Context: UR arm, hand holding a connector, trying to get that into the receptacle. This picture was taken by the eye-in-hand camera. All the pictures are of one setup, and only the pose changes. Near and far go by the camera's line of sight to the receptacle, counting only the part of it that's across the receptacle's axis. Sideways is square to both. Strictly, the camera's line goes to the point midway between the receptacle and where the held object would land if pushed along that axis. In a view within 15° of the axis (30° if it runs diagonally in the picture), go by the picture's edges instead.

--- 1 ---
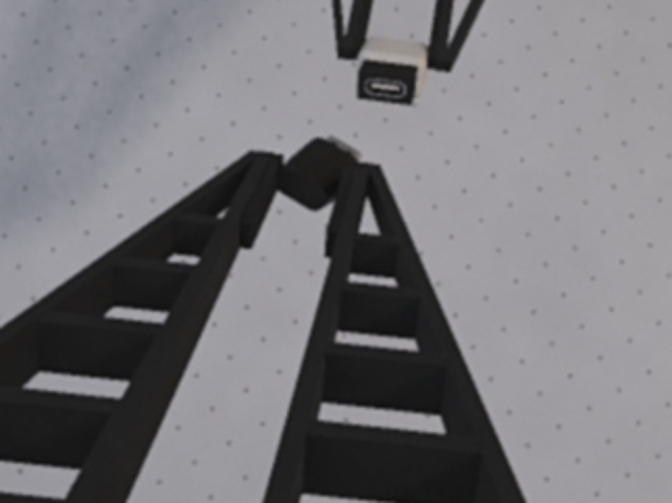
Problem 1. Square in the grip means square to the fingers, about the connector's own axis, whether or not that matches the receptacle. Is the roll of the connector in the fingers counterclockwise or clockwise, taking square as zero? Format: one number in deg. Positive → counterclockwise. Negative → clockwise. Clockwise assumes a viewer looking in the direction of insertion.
-22

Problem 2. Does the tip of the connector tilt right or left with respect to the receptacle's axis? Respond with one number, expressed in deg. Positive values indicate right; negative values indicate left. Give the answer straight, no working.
9

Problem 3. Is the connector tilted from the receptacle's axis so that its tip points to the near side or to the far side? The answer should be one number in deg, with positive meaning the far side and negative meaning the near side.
3

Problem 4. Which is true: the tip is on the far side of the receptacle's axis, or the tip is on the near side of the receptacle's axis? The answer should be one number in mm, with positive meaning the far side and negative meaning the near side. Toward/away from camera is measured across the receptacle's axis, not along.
3.3
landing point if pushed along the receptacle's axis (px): [366, 94]
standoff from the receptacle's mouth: 32.0 mm

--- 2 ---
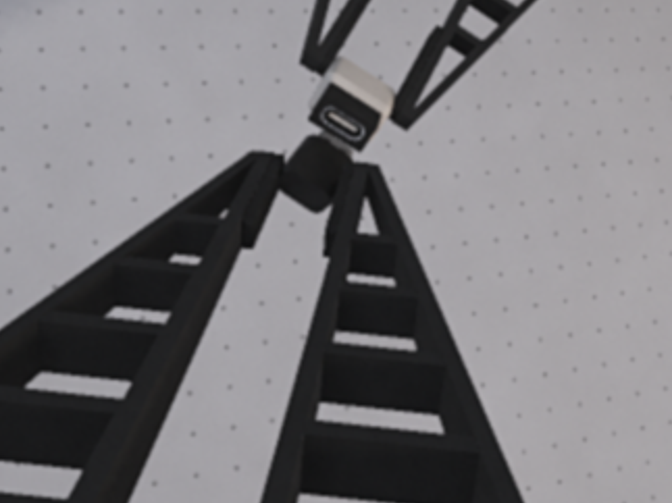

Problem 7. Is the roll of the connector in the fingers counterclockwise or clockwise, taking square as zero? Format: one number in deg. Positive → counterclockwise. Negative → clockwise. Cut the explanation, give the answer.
-28

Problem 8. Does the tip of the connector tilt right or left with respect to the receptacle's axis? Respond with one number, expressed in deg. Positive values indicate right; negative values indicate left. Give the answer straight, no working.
4

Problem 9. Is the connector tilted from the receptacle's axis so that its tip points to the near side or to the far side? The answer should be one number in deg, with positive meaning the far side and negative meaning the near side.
1

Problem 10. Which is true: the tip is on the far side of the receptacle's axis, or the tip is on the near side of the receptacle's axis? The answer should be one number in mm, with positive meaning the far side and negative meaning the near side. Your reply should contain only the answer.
2.4
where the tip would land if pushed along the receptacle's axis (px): [340, 134]
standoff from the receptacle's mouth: 6.0 mm
